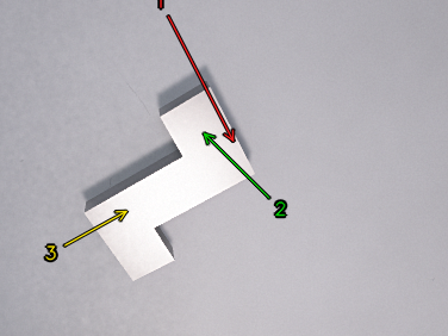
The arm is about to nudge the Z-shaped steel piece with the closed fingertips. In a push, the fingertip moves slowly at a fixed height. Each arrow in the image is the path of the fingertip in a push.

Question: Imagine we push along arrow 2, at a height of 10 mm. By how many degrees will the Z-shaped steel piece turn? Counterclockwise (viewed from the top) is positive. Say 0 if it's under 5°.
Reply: 32
